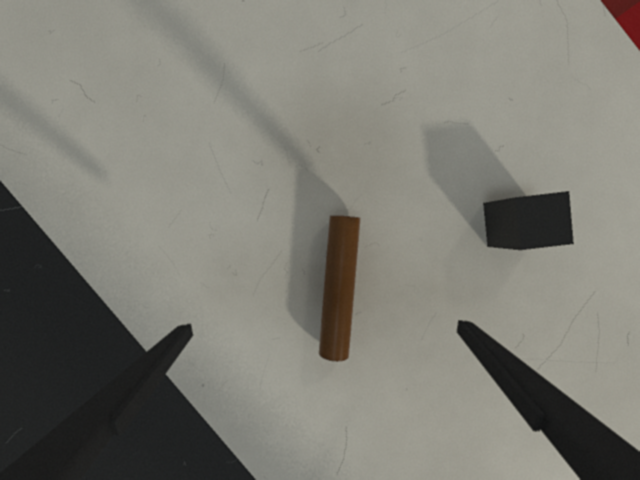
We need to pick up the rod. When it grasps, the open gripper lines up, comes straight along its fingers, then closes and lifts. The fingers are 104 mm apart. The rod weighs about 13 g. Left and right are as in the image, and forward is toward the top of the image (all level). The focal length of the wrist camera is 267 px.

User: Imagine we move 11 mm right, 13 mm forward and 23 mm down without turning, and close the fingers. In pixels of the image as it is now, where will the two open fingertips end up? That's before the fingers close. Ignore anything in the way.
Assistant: (239, 284) and (456, 280)

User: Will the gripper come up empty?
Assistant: Yes
